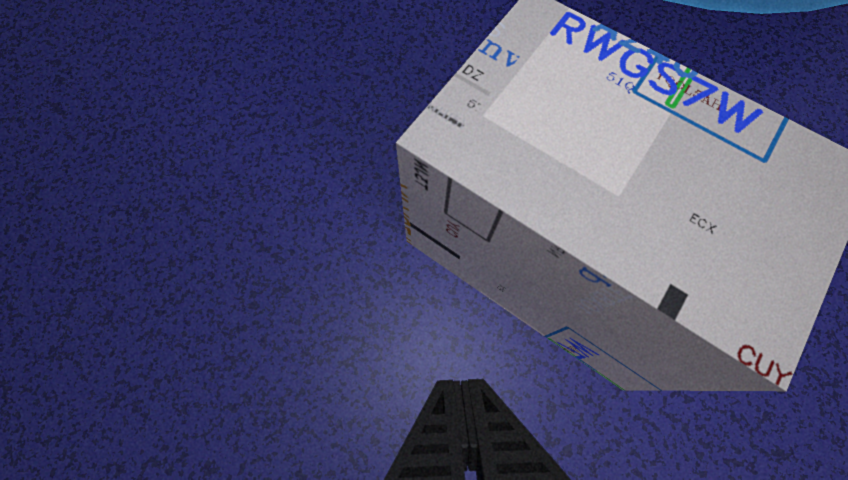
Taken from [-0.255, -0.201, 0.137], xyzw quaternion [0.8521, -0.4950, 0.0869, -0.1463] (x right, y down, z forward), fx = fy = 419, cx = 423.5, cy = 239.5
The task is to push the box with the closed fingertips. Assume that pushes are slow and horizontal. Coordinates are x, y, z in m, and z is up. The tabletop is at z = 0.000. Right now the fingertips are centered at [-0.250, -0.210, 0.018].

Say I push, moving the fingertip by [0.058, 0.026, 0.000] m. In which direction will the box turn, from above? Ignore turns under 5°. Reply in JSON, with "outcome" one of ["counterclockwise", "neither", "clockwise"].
{"outcome": "clockwise"}

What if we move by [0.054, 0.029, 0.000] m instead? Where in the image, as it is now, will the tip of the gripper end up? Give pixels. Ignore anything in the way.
[459, 185]

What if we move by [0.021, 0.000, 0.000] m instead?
[494, 323]

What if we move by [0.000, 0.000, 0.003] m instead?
[460, 392]

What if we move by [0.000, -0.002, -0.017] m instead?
[459, 394]

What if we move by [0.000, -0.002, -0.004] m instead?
[466, 396]
